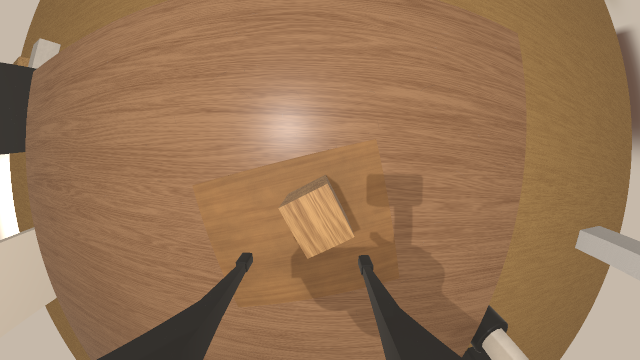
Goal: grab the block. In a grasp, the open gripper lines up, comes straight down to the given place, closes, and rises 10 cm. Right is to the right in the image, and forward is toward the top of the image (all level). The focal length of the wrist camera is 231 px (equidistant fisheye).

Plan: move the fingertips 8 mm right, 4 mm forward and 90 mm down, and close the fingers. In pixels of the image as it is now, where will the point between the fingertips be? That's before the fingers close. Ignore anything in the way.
[317, 217]

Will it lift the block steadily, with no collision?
Yes

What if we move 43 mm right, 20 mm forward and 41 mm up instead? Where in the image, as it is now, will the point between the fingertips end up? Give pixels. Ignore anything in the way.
[383, 259]

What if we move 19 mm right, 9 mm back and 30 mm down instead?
[330, 252]

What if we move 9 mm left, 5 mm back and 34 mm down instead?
[296, 245]

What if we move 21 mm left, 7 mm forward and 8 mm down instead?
[276, 245]

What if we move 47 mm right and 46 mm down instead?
[361, 235]

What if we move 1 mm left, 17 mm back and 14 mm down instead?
[305, 270]

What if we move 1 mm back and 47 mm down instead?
[308, 236]

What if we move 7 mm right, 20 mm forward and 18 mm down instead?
[315, 224]
